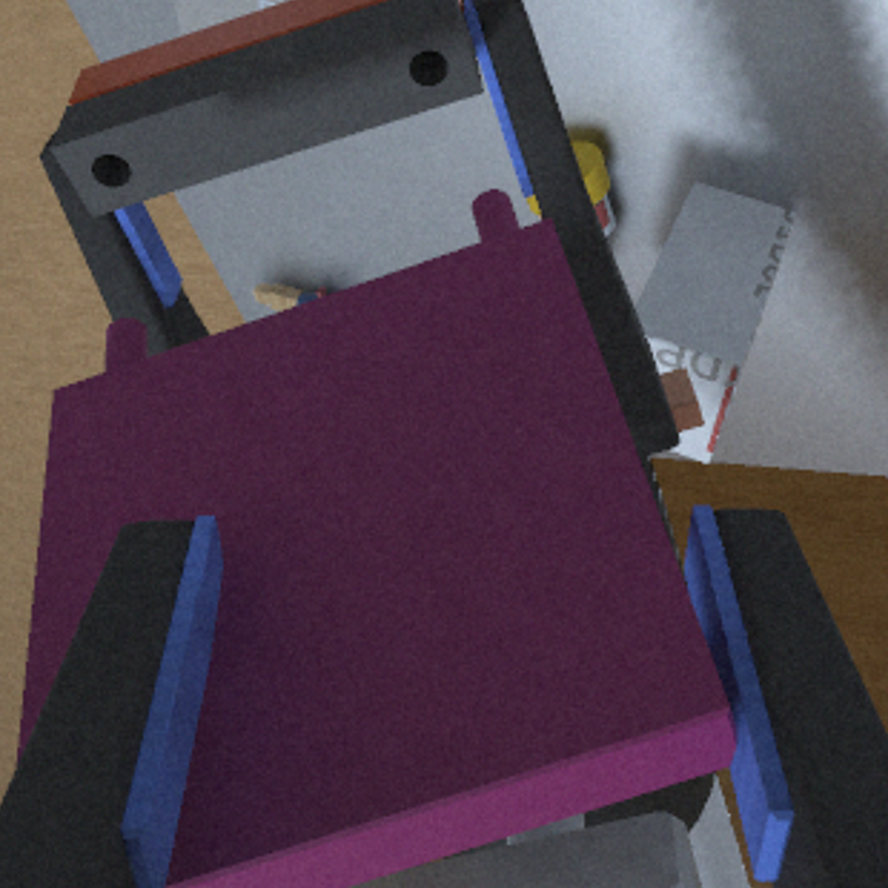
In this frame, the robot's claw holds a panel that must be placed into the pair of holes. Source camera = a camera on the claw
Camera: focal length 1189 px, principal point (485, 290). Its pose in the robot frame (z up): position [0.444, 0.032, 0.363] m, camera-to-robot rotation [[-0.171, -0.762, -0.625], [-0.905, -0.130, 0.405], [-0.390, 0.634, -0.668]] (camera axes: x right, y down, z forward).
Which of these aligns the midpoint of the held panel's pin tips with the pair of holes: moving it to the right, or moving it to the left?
left

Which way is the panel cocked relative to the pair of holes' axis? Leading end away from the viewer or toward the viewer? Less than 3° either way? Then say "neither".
toward

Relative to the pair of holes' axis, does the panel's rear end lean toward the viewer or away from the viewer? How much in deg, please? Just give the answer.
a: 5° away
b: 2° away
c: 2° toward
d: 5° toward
a

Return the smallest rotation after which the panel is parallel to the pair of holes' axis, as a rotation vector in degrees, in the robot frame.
[-4, 6, 3]

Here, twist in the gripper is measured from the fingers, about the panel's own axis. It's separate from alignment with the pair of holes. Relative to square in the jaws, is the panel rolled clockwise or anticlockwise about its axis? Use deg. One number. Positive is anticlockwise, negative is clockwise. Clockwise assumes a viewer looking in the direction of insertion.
16

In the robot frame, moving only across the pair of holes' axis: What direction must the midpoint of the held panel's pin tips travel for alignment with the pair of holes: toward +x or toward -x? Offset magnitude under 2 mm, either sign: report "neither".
+x

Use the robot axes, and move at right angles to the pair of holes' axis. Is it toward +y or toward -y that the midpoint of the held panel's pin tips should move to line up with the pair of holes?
+y

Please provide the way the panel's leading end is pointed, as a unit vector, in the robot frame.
[0.09, 0.55, -0.83]

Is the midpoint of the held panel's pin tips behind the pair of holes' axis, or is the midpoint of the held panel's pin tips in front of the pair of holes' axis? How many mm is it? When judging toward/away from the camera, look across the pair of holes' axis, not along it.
3.2 mm behind

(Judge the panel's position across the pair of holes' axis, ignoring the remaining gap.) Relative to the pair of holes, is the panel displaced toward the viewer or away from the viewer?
Away from the viewer

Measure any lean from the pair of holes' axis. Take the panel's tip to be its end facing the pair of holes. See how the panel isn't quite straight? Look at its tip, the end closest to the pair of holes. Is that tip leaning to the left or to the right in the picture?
Left

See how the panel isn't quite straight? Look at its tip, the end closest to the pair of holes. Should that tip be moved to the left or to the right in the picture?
Right

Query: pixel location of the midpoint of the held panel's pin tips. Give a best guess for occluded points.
(307, 266)

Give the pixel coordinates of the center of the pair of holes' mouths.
(267, 120)

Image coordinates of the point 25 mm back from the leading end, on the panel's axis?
(326, 419)

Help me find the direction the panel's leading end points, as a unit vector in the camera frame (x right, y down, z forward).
[-0.19, -0.67, 0.72]

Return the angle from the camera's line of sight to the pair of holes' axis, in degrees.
29

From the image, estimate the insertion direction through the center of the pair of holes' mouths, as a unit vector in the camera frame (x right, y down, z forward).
[-0.09, -0.60, 0.80]

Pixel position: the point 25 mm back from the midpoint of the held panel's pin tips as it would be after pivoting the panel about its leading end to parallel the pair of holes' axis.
(301, 405)

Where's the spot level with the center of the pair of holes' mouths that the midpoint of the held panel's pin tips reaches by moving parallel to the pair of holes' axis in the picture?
(312, 144)

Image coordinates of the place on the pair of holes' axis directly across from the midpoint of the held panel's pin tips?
(254, 240)
